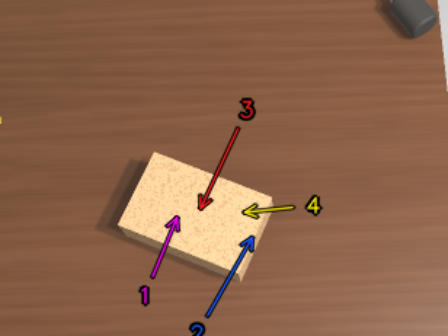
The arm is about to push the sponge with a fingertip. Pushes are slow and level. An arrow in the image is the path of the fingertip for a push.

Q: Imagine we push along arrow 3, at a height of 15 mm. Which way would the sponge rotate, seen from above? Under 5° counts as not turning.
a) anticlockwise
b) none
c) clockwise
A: b

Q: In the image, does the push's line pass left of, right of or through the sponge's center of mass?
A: Through it

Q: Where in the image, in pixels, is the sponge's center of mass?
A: (197, 217)

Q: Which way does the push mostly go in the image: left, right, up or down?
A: down

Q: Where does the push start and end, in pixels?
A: From (238, 128) to (200, 208)
